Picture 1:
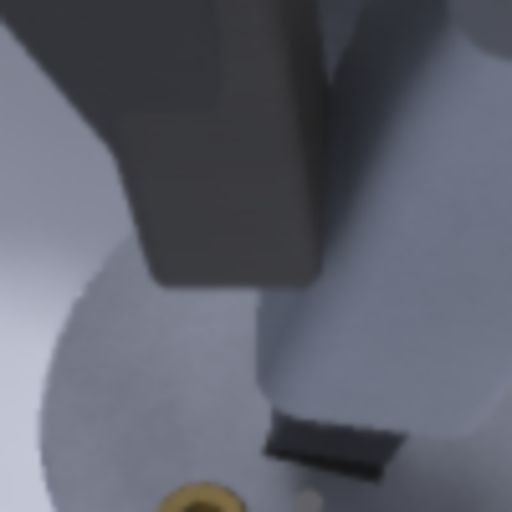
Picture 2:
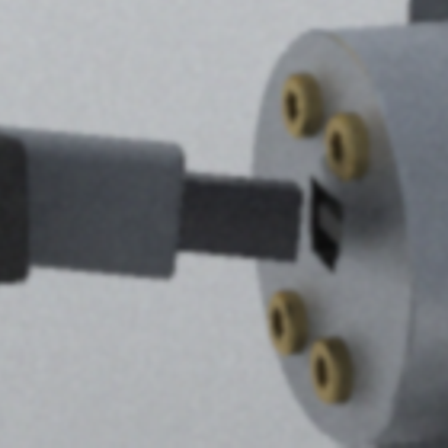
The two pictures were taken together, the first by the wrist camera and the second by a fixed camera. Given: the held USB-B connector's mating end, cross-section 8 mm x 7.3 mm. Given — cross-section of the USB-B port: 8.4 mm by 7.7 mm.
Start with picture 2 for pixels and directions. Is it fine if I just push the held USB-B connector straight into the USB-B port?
No. Swing the held USB-B connector's back end 10° toward the bottom of the picture and 17° toward the viewer, pivoting on its tip. Twist it 15° clockwise, as seen from its back end. Shift the held USB-B connector 1 mm toward the bottom of the picture. Then push it straight in.
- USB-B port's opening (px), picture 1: (336, 420)
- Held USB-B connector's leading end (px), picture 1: (330, 406)
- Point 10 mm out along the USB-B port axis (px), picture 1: (322, 340)
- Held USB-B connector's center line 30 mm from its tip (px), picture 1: (455, 196)
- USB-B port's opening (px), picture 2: (324, 226)
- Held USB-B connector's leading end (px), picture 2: (298, 223)
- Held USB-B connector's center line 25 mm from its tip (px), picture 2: (47, 198)
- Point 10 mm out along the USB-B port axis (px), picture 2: (231, 234)
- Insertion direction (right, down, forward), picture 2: [0.95, -0.02, 0.31]
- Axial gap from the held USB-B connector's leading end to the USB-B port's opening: 3 mm
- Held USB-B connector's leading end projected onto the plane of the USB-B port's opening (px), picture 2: (325, 220)
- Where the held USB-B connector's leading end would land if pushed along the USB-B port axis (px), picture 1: (333, 428)
